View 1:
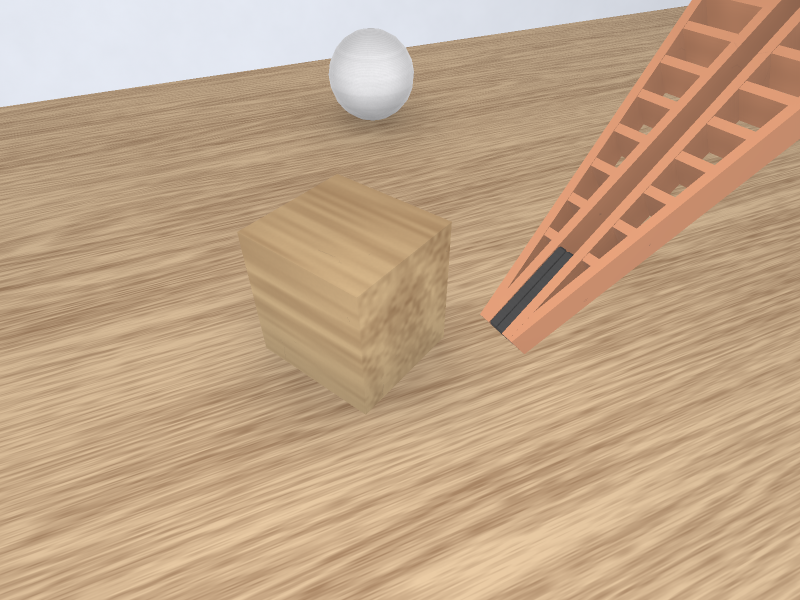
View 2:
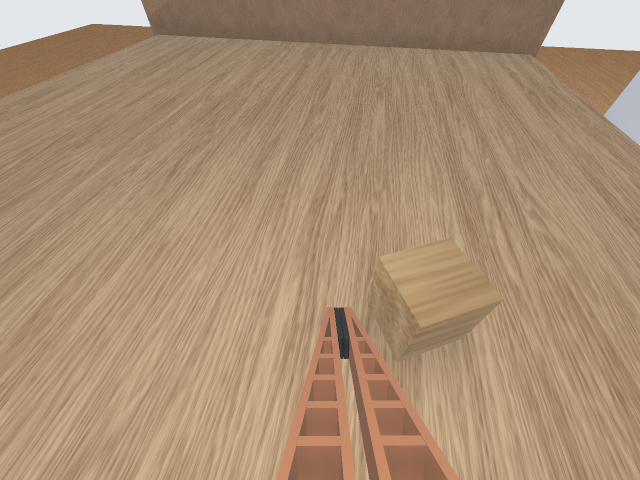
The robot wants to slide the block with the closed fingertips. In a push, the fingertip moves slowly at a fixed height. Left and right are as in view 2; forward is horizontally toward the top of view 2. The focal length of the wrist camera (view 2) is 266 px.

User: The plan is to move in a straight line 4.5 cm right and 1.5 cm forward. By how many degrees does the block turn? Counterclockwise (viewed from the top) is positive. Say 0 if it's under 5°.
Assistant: 0

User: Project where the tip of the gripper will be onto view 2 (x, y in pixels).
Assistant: [423, 290]

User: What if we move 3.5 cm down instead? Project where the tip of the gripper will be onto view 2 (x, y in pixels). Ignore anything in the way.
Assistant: [335, 342]

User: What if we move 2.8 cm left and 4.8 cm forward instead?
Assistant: [289, 243]

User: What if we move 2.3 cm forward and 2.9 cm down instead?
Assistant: [334, 302]

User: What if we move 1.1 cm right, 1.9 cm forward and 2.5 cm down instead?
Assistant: [352, 305]

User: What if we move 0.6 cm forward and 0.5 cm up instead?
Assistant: [338, 300]
